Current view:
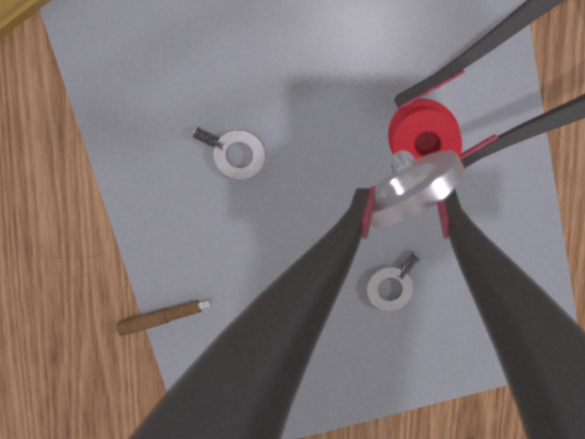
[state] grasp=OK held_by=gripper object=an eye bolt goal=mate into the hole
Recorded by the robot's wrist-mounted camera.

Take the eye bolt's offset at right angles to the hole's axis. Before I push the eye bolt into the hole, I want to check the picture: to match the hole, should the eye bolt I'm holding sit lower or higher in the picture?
higher
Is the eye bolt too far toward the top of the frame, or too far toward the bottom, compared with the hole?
Too far toward the bottom
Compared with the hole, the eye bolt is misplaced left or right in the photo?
Left
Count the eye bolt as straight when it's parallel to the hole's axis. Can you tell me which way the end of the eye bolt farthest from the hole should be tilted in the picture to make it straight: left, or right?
Left
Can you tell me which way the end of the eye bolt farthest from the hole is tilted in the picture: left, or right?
Right
